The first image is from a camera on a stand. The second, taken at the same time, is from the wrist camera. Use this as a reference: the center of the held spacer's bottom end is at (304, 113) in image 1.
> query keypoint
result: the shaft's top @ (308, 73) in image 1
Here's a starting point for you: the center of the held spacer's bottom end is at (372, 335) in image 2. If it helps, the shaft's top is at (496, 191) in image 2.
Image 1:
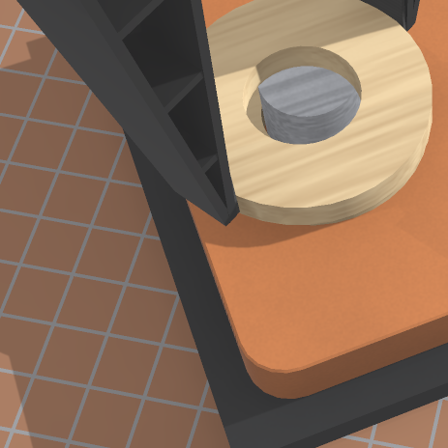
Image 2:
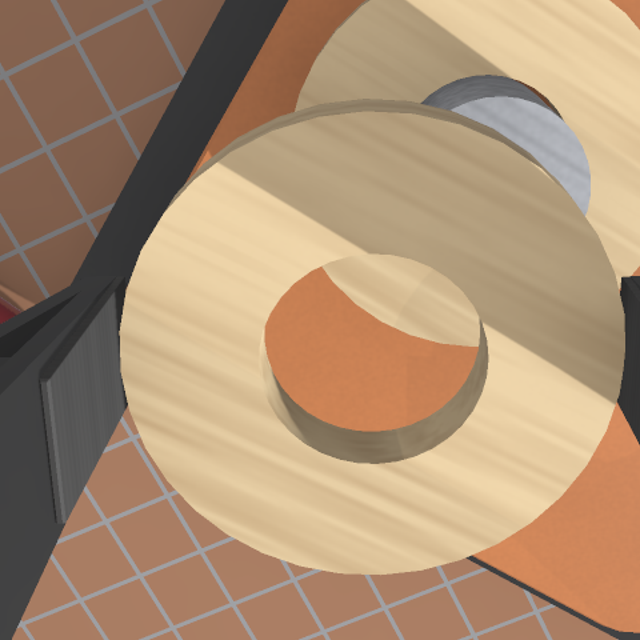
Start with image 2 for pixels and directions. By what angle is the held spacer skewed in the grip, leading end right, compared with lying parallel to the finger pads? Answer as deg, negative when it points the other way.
-1.2

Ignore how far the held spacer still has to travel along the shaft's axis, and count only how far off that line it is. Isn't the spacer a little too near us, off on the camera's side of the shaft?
No

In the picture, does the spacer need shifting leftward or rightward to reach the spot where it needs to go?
It needs shifting rightward.

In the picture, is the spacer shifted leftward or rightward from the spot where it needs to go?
It's shifted leftward.

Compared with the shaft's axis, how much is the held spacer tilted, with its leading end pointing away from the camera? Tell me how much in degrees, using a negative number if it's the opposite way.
-1.4

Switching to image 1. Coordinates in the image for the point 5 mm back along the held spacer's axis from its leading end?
(302, 99)

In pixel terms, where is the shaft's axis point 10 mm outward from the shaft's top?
(303, 45)

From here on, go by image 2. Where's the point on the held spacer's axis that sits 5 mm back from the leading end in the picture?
(373, 355)

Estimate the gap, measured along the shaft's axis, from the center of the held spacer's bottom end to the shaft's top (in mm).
13.3

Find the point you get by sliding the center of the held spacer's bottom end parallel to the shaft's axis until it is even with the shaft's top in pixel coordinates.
(372, 292)

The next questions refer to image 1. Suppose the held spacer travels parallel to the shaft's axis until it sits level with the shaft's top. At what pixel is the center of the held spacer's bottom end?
(310, 149)
